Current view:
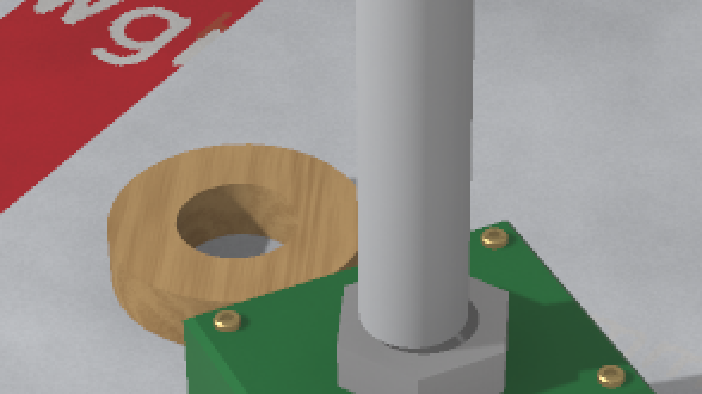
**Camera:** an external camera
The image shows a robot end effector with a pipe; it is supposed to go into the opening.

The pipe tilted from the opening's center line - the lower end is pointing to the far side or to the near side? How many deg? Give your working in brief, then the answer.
Lower end at [413, 311]
50 mm back along its center line: [414, 55]
If it were straight, that would be at [411, 48]
The difference has a component of 6.9 px to the near side
At about 3.84 px/mm, that's 6.9 / 3.84 = 1.8 mm
Its upper end leans asin(1.8 / 50) = 2° that way, so its lower end points to the far side
Answer: far side, 2 degrees

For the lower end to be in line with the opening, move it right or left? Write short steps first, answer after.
Lower end at [413, 311], opening at [423, 318]
Gap along the axis ≈ 1.8 mm
Pushed straight in, it lands at [413, 320]
Its miss has a component of 10.0 px left
Scale that way ≈ 6.31 px/mm
Offset = 10.0 / 6.31 = 1.6 mm
Answer: right
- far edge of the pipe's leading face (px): [413, 276]
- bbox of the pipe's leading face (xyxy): [358, 276, 468, 348]
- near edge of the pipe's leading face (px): [413, 348]
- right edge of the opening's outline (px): [478, 318]
